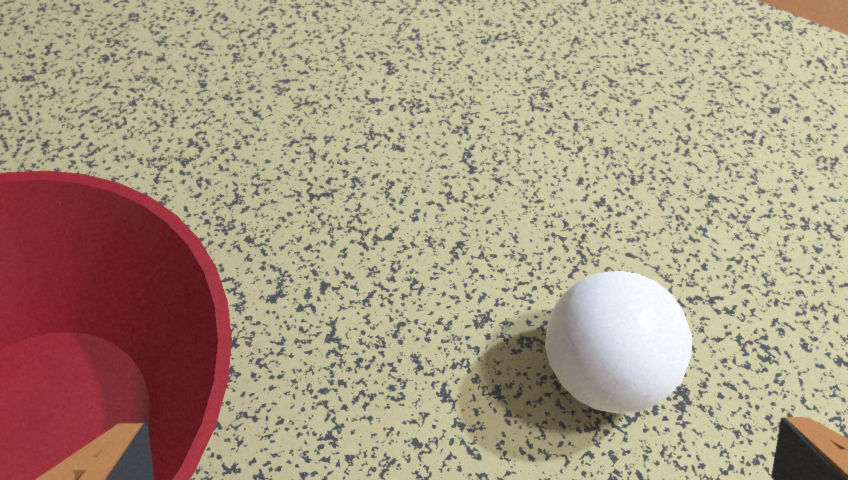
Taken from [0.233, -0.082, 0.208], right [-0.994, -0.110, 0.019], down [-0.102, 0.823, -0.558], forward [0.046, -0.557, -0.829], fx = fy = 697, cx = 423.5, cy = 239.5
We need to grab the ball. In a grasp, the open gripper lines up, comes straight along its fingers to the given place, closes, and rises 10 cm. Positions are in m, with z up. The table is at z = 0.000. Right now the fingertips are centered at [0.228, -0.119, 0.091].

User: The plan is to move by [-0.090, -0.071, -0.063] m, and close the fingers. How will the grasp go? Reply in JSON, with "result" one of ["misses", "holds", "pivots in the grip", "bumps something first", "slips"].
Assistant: {"result": "bumps something first"}

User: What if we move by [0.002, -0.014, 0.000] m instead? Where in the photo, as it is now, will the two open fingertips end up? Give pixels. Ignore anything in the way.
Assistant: [164, 373] and [747, 369]

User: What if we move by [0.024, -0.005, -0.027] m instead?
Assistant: [87, 454] and [598, 449]

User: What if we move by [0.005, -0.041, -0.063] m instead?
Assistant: [253, 371] and [632, 368]

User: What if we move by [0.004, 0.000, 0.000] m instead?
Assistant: [125, 450] and [749, 444]
